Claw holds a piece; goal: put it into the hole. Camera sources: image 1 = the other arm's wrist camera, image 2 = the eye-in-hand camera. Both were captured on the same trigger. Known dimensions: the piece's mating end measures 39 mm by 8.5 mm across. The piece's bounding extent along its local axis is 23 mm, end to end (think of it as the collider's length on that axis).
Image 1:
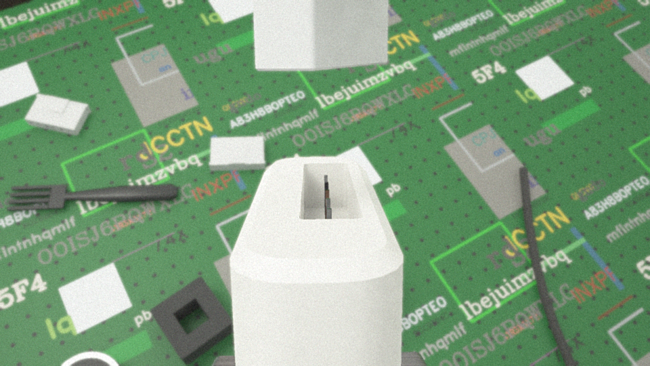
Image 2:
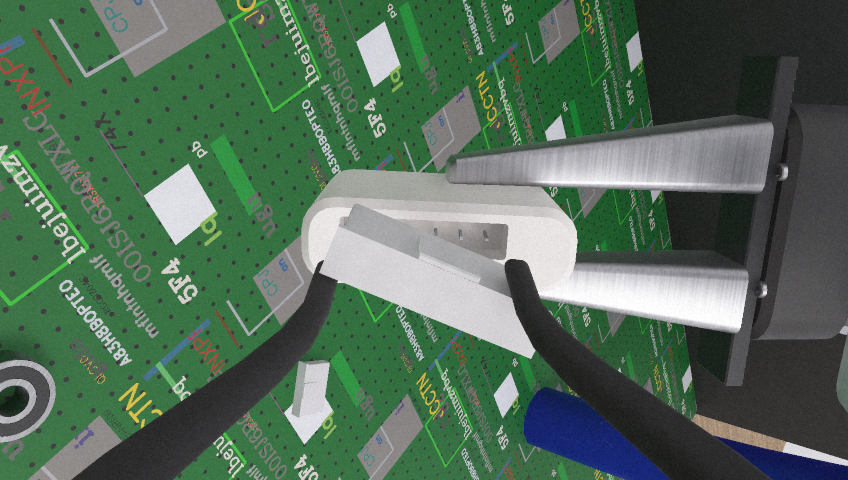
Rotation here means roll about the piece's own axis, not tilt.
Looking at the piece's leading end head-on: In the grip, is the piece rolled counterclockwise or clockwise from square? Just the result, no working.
Counterclockwise
